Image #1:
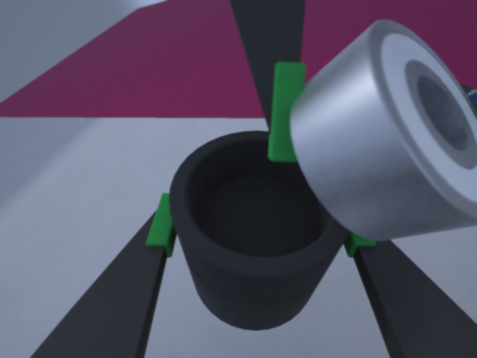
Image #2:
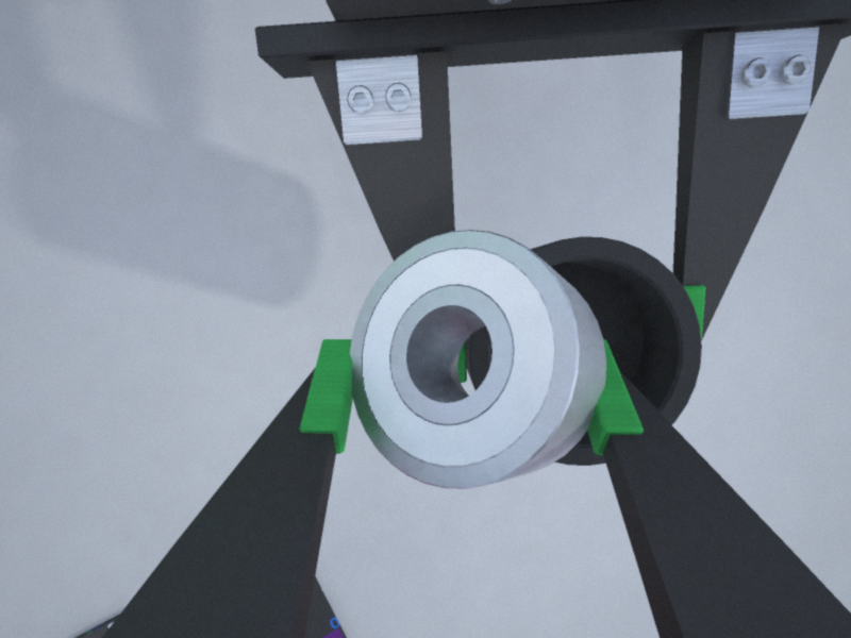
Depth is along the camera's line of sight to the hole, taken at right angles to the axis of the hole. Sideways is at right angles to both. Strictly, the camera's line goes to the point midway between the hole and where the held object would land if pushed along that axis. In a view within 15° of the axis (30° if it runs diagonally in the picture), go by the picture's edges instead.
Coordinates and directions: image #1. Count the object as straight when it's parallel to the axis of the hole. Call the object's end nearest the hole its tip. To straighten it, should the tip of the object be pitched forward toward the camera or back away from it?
The tip should be pitched forward toward the camera.
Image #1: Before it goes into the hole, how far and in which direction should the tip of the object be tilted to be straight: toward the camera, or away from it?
6° toward the camera
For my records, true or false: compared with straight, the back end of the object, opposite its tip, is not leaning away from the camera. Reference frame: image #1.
True
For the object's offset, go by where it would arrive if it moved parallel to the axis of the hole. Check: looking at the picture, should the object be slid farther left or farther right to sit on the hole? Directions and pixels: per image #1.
Farther left
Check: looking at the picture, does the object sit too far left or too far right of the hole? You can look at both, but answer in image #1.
Too far right
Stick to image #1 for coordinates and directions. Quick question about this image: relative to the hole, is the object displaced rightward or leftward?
It's displaced rightward.
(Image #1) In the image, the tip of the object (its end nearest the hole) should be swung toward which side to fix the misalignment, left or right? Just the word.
right
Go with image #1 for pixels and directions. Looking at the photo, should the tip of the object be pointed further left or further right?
It should be pointed further right.
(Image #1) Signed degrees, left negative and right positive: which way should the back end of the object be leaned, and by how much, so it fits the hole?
-34°
